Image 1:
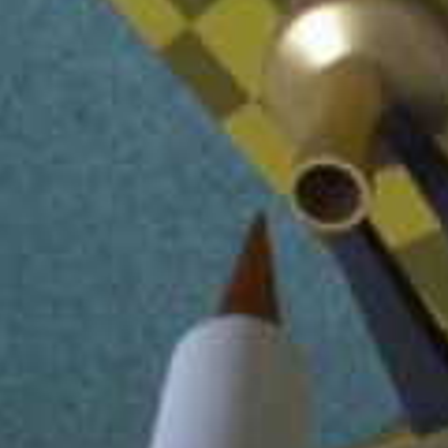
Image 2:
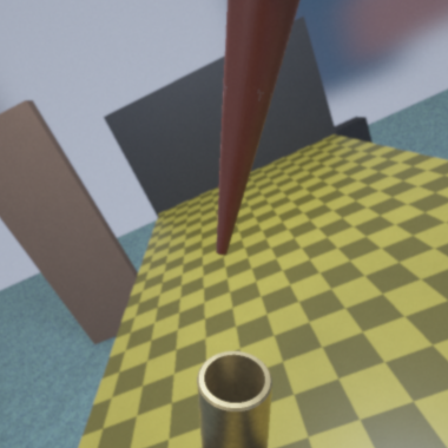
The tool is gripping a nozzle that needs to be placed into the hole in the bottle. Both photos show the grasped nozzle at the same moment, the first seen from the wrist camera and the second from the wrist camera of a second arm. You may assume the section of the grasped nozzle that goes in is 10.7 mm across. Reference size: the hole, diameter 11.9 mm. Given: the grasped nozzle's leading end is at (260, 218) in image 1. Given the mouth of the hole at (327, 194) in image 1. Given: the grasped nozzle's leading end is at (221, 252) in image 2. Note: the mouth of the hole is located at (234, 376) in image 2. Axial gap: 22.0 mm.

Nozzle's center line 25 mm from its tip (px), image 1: (251, 295)
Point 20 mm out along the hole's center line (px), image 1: (311, 253)
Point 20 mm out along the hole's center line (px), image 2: (234, 290)
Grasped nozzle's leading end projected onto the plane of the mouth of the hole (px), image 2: (223, 341)
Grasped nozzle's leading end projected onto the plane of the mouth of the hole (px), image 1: (283, 156)
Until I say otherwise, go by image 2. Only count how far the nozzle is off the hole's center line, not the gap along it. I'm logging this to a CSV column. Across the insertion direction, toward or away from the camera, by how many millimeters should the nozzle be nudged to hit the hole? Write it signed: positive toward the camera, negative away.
9.8
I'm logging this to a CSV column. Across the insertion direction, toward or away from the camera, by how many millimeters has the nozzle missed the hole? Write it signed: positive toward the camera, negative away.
-9.8
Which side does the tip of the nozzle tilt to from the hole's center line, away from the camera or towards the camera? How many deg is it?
1° away
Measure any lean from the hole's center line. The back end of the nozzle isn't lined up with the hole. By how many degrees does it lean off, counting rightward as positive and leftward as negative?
+9°
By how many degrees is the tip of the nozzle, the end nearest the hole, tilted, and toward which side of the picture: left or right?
9° to the left
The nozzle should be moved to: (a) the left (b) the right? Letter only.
b
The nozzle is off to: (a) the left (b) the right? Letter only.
a
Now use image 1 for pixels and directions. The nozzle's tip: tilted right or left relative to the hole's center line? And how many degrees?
6° left
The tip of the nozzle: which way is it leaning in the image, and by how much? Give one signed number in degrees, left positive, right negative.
6°
